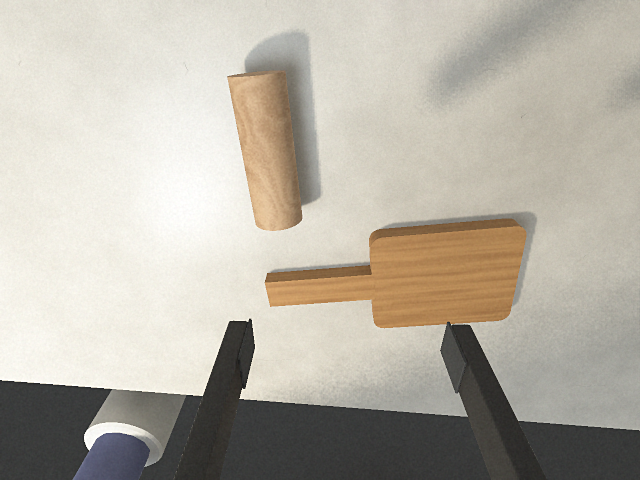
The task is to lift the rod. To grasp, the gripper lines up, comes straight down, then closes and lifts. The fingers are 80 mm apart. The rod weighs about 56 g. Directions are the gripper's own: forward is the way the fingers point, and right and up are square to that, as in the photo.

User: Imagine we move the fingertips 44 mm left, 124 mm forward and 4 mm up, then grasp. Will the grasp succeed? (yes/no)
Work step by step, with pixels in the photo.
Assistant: Open fingertips: (224, 204) and (334, 205)
Their height above the table: 16 mm
Way in: clear.
The fingers overlap it by 19 mm from their tips.
Width at the pads: 36 mm
Once gripped, the pads press on it about 5° from head-on.
Weight: about 56 g
Center of mass: (268, 154), 38 mm horizontally from the middle of where it's gripped
The pads can hold that.
Answer: yes

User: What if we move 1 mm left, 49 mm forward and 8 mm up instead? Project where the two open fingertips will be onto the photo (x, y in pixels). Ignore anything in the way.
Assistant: (266, 255) and (416, 257)

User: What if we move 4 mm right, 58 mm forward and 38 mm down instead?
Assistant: (282, 310) and (411, 312)

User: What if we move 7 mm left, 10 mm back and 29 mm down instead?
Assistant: (238, 398) and (421, 402)

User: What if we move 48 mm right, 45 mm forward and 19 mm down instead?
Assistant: (356, 300) and (500, 302)
